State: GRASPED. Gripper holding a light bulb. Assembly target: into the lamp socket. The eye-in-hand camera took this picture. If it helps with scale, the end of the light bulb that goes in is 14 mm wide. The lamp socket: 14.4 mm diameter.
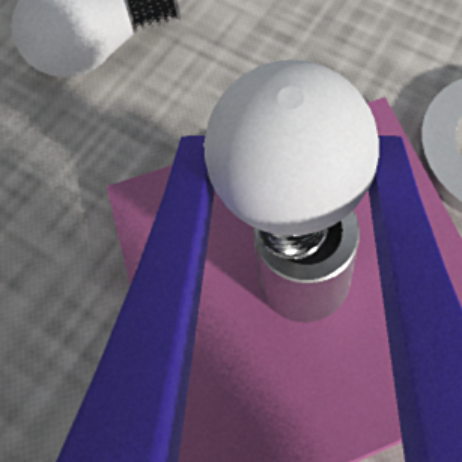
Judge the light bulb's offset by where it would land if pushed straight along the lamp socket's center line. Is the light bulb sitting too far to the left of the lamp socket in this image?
Yes
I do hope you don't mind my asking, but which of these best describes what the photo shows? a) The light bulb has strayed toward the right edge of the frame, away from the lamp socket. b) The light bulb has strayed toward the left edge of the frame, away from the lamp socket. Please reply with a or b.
b
